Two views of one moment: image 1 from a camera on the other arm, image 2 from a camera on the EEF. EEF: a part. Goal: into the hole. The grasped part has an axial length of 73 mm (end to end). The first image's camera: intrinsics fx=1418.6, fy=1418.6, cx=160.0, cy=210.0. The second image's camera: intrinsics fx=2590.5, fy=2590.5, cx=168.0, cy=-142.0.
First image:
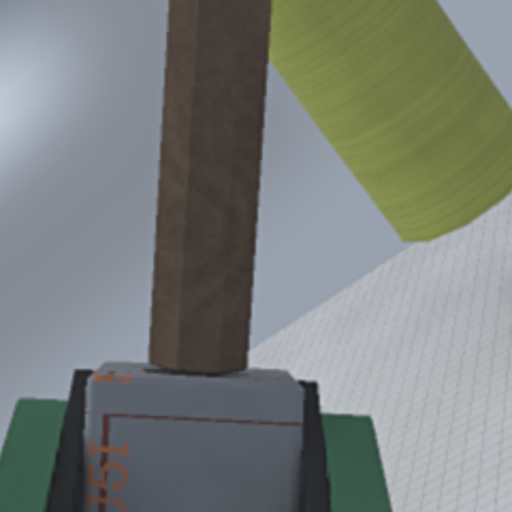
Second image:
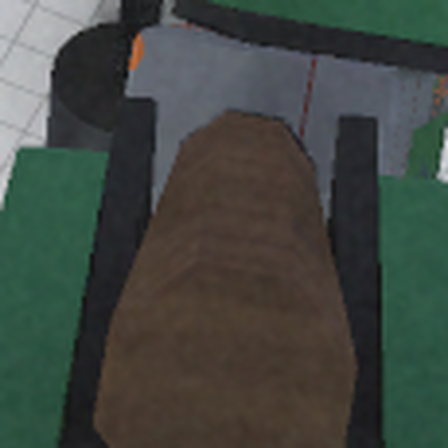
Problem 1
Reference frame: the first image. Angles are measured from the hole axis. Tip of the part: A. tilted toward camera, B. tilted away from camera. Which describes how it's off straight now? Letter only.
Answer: B
